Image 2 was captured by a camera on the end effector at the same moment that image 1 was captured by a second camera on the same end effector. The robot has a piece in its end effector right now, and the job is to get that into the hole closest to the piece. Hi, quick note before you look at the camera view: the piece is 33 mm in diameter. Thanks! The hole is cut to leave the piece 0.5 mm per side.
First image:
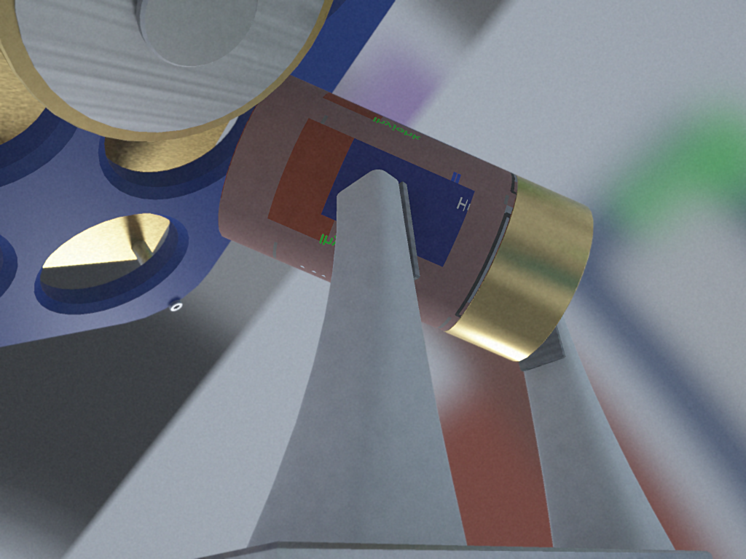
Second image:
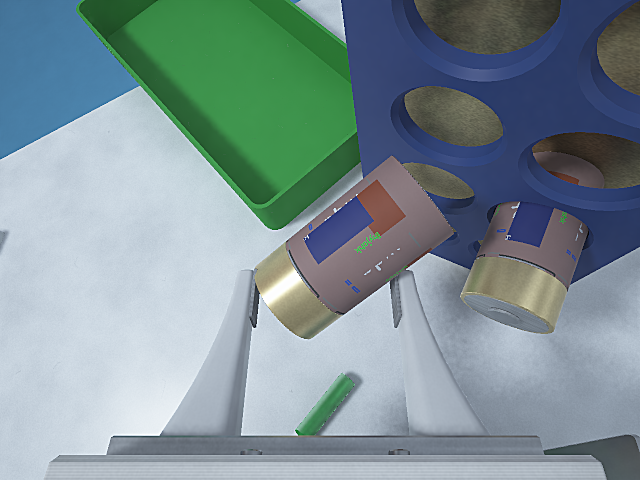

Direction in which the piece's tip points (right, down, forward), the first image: [-0.92, -0.39, -0.04]
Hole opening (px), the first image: [190, 135]
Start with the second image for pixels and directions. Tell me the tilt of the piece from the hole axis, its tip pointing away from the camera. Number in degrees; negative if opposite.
-22
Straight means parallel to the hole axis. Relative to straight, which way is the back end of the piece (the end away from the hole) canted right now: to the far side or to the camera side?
Far side
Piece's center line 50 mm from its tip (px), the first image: [494, 261]
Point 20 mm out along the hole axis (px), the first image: [238, 203]
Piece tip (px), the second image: [423, 193]
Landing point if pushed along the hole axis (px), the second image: [443, 149]
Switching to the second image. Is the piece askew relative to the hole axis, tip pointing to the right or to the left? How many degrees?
Right, 28°
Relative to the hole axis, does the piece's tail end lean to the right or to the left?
Left
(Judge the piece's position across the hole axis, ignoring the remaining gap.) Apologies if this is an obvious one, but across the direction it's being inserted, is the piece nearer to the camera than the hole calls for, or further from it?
further
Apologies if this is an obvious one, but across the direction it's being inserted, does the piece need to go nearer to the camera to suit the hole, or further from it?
nearer
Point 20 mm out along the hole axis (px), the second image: [421, 182]
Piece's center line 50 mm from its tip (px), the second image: [308, 282]
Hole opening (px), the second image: [445, 130]
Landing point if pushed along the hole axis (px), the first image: [209, 94]
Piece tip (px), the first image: [256, 157]
